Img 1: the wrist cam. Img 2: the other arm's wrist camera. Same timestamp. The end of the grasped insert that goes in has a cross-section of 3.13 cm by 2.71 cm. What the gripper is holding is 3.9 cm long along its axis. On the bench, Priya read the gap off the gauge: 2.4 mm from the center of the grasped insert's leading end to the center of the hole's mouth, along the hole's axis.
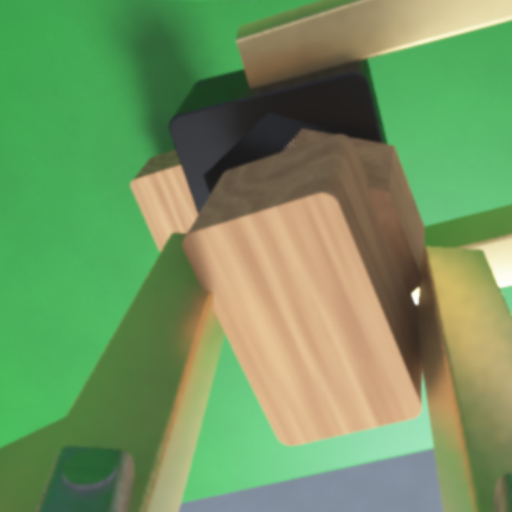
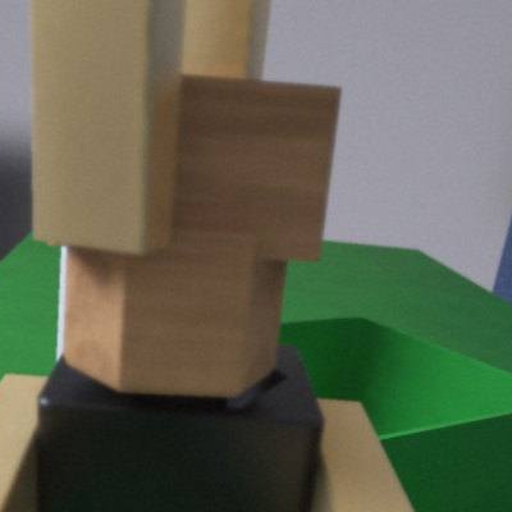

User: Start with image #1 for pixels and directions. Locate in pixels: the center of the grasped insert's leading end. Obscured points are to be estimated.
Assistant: (336, 205)

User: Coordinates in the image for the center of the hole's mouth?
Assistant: (293, 199)

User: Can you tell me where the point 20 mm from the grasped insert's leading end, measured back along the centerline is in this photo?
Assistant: (322, 260)

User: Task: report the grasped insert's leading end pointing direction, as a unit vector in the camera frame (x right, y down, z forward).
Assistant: [0.13, -0.41, 0.90]

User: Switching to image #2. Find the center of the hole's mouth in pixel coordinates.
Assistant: (183, 368)

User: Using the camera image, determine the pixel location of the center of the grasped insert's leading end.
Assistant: (169, 369)

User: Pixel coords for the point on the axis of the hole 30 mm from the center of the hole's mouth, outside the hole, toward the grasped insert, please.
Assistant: (199, 170)

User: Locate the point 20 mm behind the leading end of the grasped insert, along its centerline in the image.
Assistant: (180, 230)

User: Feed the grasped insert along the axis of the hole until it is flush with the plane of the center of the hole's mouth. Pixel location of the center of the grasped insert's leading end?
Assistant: (168, 384)

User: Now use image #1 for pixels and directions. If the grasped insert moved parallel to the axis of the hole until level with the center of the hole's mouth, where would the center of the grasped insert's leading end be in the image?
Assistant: (336, 200)

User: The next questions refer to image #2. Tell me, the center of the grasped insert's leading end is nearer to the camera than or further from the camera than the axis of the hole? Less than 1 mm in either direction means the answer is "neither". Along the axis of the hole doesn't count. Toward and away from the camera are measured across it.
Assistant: Nearer

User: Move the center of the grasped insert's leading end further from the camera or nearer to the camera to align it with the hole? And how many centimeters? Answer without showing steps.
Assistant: 0.73 cm further

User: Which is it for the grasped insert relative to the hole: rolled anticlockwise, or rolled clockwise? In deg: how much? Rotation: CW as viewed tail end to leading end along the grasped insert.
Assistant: 7° anticlockwise
